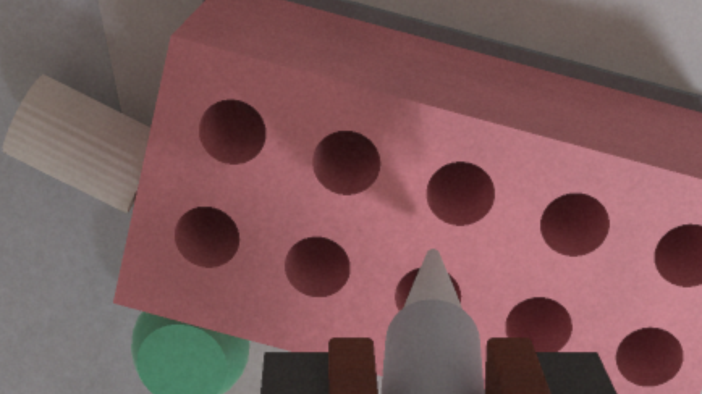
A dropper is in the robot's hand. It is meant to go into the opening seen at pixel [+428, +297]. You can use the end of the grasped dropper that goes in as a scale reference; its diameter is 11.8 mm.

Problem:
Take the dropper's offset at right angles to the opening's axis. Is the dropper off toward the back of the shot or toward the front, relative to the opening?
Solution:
Toward the front

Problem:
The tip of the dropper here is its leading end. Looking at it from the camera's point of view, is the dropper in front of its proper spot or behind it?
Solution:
front

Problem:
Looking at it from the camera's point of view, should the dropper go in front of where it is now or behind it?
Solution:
behind

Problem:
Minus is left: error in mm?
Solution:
0.8 mm

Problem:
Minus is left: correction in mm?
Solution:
-0.8 mm

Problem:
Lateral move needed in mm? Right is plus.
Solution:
-0.8 mm
